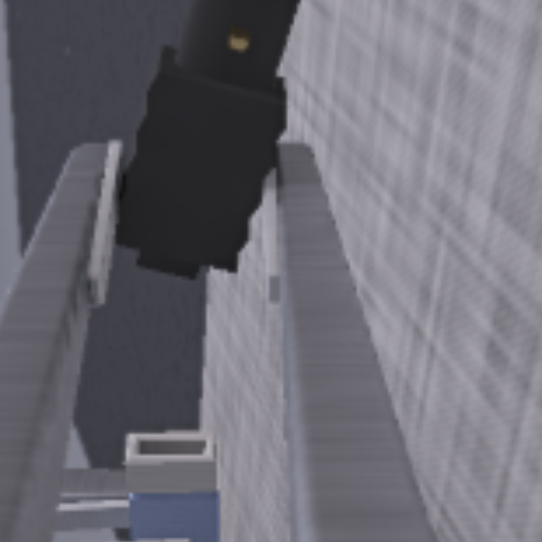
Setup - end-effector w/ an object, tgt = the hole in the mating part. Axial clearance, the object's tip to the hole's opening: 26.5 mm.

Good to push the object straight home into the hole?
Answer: Not yet. Swing the object's tail end 17° to the left, pivoting on its tip. Shift the object 0.6 mm to the left and 5.7 mm nearer to the camera. Then push it straight in.

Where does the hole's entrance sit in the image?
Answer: (171, 445)

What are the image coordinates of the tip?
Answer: (165, 270)

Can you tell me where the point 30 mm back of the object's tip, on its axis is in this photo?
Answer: (224, 73)

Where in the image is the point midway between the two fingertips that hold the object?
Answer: (192, 153)

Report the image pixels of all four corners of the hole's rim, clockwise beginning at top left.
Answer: (139, 438), (205, 438), (205, 451), (137, 452)

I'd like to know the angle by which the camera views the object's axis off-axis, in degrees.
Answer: 59°

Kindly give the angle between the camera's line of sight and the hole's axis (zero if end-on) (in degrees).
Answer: 48°

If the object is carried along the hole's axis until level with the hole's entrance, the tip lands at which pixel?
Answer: (174, 418)

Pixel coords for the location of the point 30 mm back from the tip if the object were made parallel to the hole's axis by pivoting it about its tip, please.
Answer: (154, 67)
